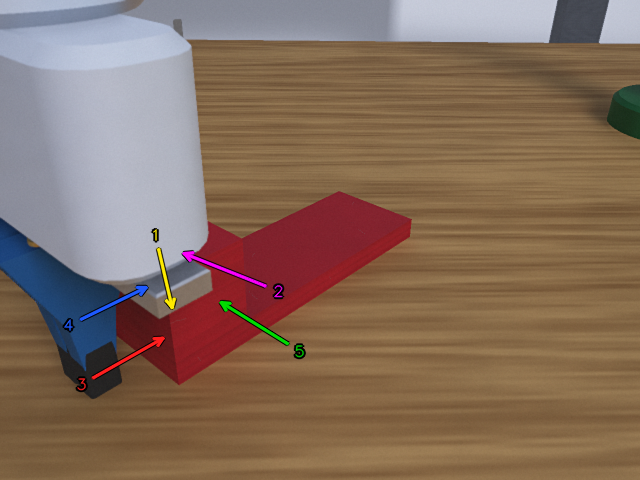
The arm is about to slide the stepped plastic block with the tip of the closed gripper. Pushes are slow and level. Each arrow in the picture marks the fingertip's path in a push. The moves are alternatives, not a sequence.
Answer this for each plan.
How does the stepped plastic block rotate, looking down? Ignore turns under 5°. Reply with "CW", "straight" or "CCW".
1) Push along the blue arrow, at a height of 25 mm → straight
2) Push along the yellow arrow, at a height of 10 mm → CCW
